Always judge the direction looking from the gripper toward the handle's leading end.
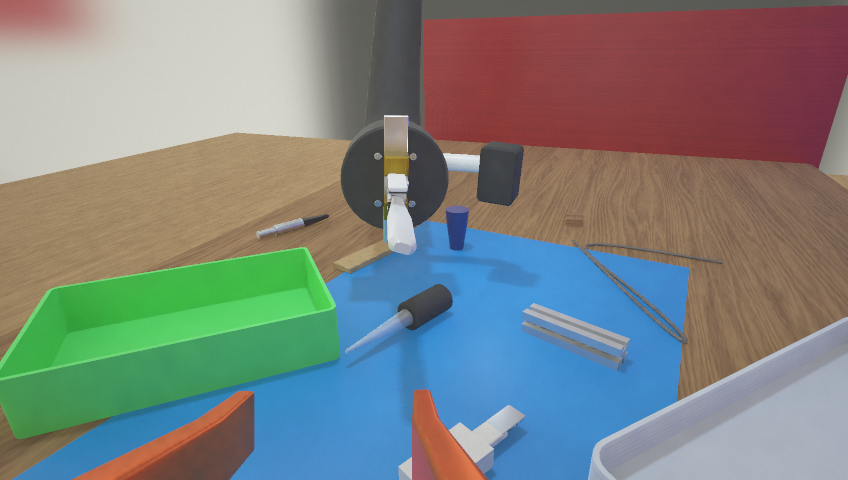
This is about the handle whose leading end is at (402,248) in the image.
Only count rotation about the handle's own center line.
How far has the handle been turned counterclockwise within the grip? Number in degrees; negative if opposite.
16
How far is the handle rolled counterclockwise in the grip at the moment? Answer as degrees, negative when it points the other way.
16
